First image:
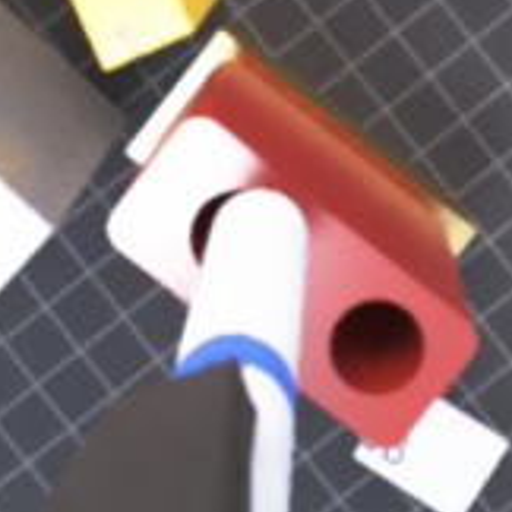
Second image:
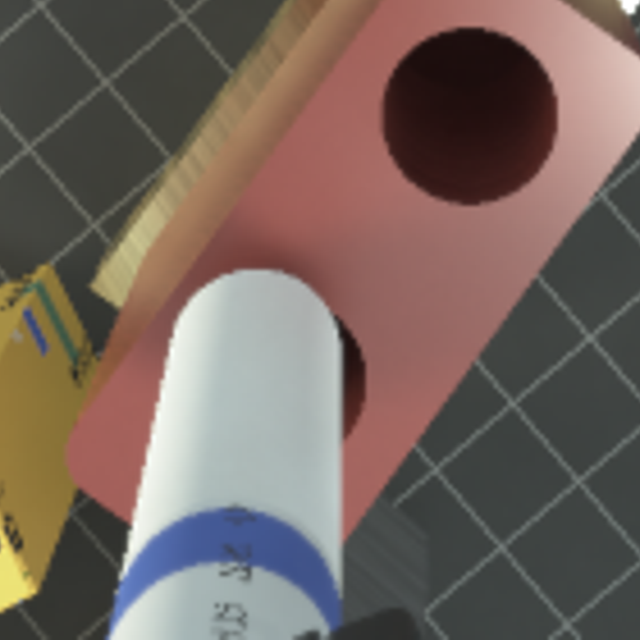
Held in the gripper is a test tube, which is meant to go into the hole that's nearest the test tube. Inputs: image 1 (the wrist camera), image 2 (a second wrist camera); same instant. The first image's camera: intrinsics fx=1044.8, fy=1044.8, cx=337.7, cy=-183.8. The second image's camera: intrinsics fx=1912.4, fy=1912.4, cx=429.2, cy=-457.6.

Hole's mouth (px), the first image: (235, 236)
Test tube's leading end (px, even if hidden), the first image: (260, 234)
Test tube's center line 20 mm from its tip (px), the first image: (251, 285)
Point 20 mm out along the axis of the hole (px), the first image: (225, 281)
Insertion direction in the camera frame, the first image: [0.00, 0.00, 1.00]
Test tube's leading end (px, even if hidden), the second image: (256, 350)
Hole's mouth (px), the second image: (277, 382)
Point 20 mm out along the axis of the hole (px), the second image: (261, 471)
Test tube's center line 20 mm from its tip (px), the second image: (246, 437)
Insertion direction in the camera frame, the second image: [0.00, 0.00, 1.00]
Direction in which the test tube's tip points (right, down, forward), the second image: [-0.05, 0.00, 1.00]
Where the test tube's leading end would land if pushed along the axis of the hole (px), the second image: (259, 336)
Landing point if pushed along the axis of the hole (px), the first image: (261, 227)

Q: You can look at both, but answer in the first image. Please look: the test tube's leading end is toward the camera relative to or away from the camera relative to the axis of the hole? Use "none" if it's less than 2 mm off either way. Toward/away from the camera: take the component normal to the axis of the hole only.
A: Toward

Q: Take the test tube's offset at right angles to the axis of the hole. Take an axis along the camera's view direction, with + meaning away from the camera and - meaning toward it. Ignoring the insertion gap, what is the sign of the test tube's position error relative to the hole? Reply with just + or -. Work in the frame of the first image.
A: -

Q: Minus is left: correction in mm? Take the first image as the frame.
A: -5 mm

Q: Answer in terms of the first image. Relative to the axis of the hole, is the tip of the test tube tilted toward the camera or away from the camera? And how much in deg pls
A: Toward, 3 degrees

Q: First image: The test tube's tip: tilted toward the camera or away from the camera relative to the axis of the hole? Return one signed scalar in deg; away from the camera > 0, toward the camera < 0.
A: -3
